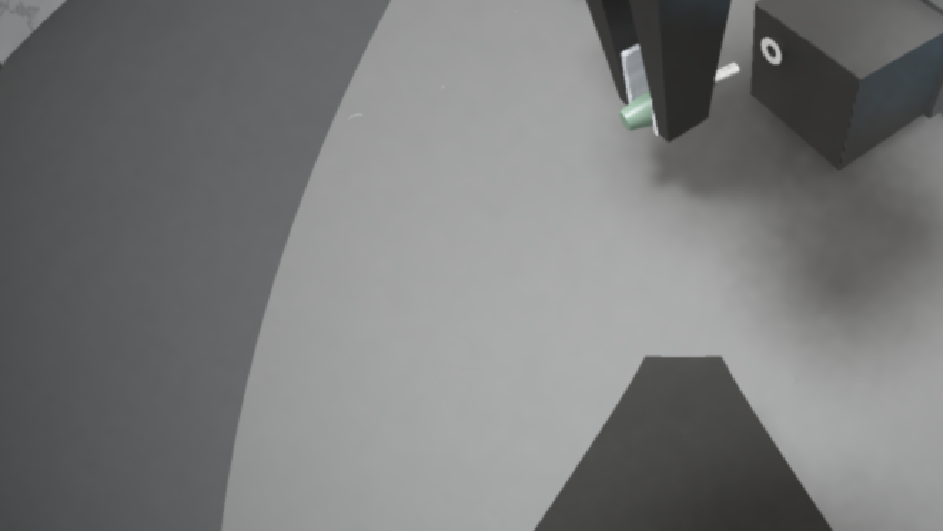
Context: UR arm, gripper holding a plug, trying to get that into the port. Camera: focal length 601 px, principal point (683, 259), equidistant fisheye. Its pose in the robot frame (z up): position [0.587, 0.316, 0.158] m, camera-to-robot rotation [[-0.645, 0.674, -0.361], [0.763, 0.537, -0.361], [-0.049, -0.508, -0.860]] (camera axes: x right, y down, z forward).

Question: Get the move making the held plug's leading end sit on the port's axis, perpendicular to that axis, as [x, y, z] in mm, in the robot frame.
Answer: [0.1, 0.2, 0.0]
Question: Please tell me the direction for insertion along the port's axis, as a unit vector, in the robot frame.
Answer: [-0.97, 0.23, 0.00]
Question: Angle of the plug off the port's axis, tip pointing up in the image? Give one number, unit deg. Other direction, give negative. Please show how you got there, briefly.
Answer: Tip at (737, 68)
30 mm back along its center line: (654, 107)
If it were straight, that would be at (657, 110)
The difference has a component of 4.8 px up in the image
At about 3.4 px/mm, that's 4.8 / 3.4 = 1.4 mm
Its rear end leans asin(1.4 / 30) = 3° that way, so its tip points down in the image
=> -3
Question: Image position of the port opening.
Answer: (771, 51)
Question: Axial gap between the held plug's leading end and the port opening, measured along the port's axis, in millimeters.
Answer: 13.9 mm
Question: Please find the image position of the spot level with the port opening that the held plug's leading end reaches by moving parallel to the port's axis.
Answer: (770, 50)
